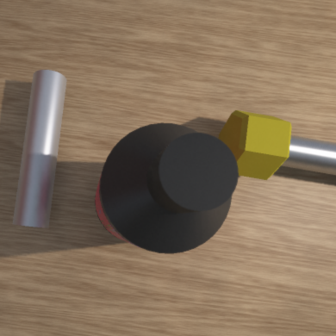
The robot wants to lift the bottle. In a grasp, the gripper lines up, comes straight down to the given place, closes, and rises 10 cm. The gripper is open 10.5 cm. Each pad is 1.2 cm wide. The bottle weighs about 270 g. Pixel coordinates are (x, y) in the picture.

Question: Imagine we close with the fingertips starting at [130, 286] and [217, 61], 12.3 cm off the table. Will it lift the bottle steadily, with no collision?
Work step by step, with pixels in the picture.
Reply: Way in: clear.
The fingers overlap it by 2.2 cm from their tips.
Width at the pads: 2.7 cm
Once gripped, the pads press on it head-on.
Weight: about 270 g
Center of mass: [148, 194], 0.3 cm horizontally from the middle of where it's gripped
The pads can hold that.
Answer: Yes
